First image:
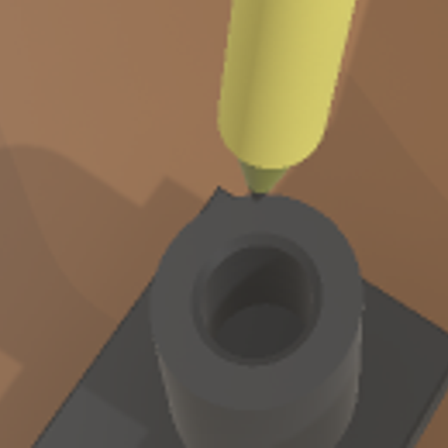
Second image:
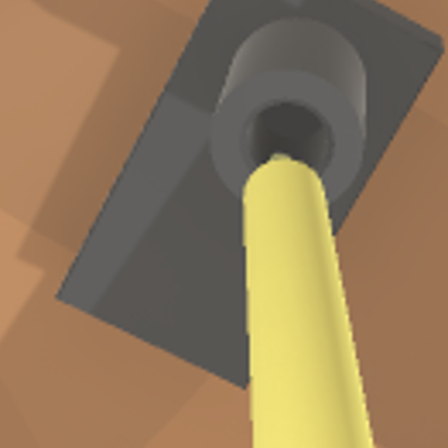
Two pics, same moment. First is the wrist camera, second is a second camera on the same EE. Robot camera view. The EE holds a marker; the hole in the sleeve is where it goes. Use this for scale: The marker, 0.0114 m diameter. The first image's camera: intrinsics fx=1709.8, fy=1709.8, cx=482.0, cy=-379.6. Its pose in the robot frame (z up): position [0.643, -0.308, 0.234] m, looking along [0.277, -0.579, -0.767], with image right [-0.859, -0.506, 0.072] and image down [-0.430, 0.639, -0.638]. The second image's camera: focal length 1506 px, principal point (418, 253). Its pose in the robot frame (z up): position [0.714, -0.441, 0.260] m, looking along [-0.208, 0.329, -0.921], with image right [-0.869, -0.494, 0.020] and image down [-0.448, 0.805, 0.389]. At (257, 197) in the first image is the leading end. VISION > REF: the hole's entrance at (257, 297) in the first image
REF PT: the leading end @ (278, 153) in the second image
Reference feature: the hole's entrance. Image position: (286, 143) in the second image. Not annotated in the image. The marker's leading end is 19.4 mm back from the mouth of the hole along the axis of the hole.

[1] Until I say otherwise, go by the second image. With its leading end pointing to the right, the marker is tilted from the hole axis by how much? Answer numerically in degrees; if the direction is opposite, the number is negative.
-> -5
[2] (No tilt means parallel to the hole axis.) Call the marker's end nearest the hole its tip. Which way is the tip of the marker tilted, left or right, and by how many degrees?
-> Left, 5 degrees
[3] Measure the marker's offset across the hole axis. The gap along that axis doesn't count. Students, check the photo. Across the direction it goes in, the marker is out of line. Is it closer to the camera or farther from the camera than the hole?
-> Closer
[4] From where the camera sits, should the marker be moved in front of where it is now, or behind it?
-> behind
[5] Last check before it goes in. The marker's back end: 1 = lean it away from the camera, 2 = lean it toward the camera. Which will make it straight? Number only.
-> 1
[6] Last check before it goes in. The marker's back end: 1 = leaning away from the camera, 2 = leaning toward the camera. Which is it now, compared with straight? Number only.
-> 2
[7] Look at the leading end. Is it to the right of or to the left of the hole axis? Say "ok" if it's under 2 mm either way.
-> ok
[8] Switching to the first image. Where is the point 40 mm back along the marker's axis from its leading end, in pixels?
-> (287, 32)
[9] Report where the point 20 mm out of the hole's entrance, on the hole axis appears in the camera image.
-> (251, 238)
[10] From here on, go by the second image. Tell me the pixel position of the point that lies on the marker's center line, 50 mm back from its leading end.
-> (292, 273)
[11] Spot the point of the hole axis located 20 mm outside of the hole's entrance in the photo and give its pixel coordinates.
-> (279, 185)
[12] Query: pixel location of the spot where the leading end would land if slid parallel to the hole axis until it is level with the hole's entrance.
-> (286, 115)
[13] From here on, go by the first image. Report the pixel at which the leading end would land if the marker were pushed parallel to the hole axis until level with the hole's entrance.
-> (261, 256)
